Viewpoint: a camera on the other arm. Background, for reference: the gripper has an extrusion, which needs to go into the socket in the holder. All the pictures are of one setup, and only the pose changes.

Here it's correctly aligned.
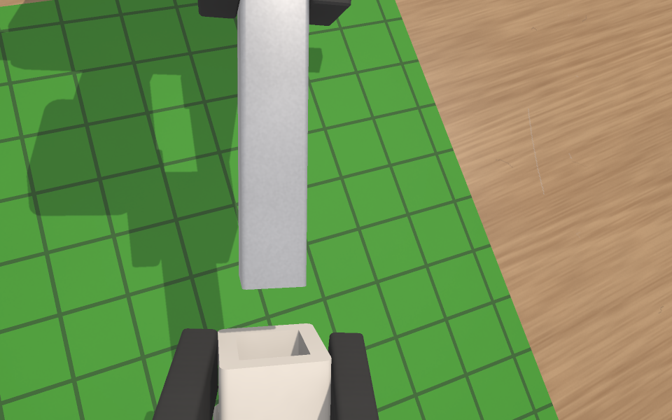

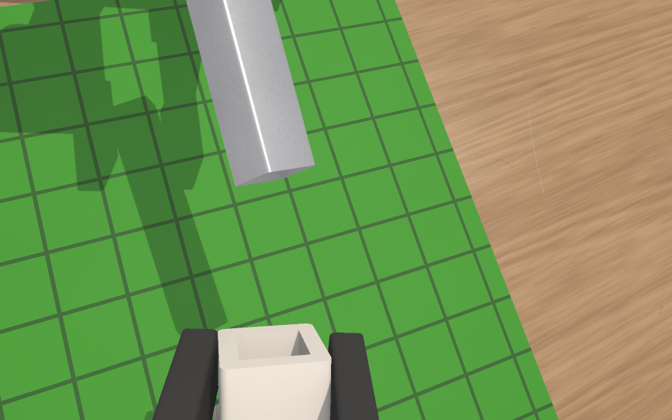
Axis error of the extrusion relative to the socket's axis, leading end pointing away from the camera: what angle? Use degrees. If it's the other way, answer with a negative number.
-10
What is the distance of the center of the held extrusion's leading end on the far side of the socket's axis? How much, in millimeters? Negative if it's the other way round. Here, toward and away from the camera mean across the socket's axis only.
2.4
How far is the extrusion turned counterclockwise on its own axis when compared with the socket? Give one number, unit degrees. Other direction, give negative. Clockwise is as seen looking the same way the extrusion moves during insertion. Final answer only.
30
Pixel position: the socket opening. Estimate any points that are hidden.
[271, 343]
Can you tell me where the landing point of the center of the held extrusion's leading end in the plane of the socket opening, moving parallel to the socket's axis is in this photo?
[274, 340]
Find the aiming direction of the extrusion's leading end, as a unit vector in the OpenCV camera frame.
[0.26, 0.97, -0.02]

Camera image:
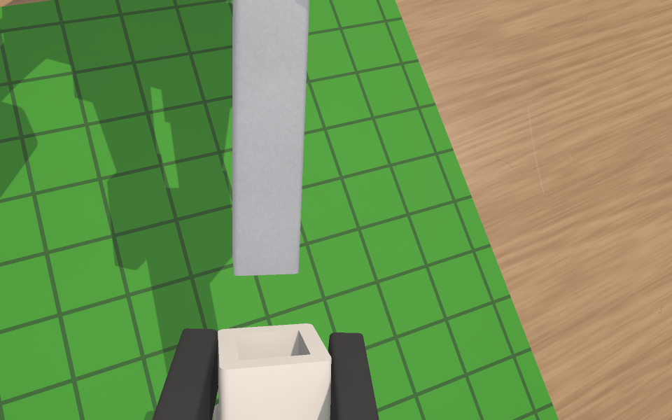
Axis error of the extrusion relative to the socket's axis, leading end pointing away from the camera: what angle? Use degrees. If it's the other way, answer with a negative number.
9
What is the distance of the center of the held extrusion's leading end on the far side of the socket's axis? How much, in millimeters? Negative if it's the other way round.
0.3
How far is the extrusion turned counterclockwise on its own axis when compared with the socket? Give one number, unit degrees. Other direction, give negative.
-1
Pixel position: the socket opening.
[271, 343]
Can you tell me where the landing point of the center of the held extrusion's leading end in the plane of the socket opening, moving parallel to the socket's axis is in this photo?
[264, 343]
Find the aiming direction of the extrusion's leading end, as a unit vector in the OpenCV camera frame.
[-0.06, 0.96, 0.27]
